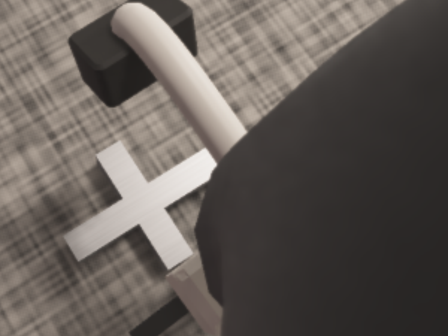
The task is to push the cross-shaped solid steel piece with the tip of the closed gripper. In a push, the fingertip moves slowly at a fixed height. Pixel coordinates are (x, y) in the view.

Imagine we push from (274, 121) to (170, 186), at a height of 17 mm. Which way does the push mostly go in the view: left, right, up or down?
left

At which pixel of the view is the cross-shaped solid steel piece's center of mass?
(142, 206)

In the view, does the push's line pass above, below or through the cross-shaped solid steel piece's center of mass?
Through it

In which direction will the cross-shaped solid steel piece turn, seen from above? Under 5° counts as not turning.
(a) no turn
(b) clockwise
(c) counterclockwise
a
